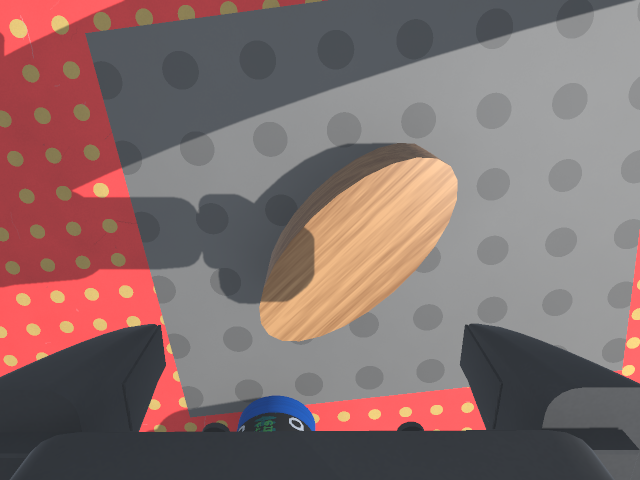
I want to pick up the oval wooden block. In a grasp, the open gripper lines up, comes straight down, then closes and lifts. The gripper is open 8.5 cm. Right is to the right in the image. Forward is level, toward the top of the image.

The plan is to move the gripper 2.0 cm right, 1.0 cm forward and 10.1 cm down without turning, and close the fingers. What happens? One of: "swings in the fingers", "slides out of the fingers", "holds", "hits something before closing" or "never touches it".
holds

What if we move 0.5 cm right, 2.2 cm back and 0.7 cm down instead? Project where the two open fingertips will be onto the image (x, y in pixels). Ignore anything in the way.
(193, 391) and (462, 390)

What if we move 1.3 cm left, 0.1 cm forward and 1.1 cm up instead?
(99, 365) and (426, 364)

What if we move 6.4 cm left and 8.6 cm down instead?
(83, 242) and (268, 242)
